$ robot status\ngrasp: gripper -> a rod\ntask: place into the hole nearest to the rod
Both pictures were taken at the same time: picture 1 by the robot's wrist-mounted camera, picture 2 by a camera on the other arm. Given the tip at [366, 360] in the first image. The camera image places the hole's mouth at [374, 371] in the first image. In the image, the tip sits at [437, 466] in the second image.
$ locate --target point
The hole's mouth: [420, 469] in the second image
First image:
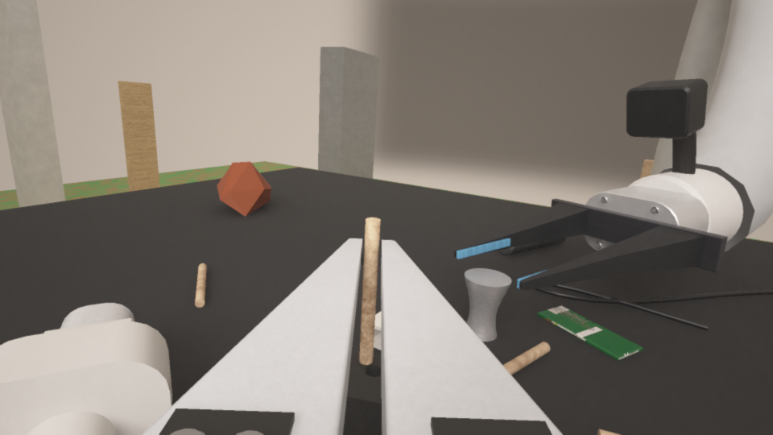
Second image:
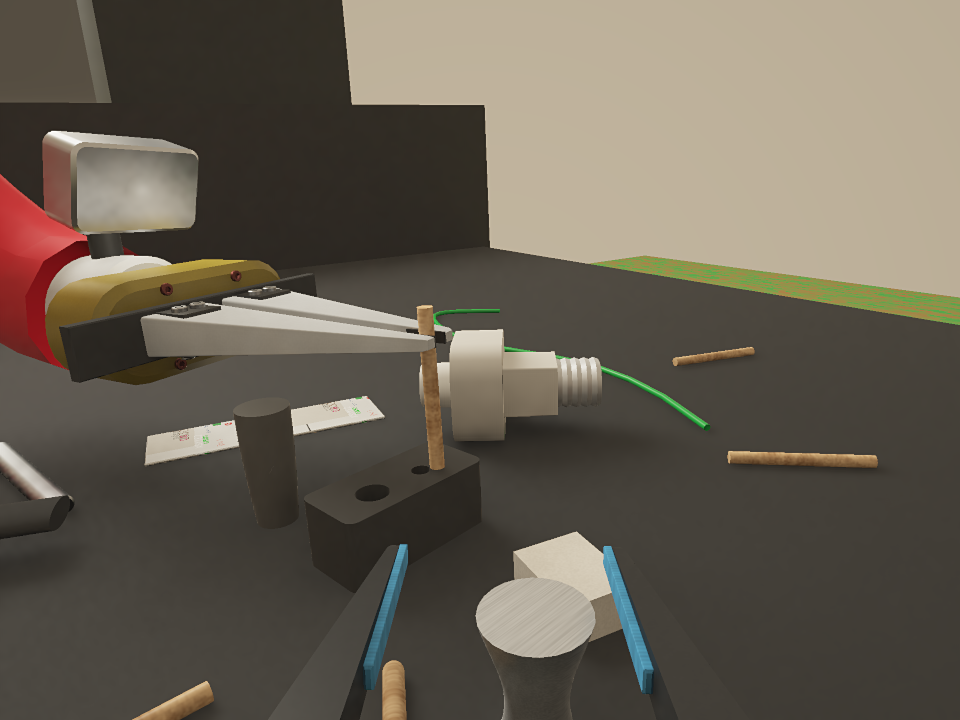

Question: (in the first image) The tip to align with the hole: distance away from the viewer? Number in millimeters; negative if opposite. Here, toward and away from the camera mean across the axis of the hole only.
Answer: -5.1
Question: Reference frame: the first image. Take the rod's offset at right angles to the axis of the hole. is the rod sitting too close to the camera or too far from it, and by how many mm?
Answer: too far from the camera, 5.1 mm
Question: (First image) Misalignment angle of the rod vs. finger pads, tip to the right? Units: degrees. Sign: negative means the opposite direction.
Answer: 0
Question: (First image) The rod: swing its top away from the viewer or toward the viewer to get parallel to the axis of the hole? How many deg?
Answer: 1° away
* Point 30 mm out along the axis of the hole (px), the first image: [378, 300]
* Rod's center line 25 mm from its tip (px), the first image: [368, 304]
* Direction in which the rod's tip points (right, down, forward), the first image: [-0.06, 0.96, 0.28]
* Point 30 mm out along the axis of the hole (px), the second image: [414, 391]
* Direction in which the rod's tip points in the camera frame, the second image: [0.05, 0.96, 0.27]
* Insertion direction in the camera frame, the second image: [0.04, 0.96, 0.29]
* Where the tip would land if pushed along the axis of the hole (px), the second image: [437, 468]
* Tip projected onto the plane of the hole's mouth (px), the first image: [365, 362]
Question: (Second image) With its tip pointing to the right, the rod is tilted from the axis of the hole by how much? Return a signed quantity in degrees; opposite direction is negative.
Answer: 1
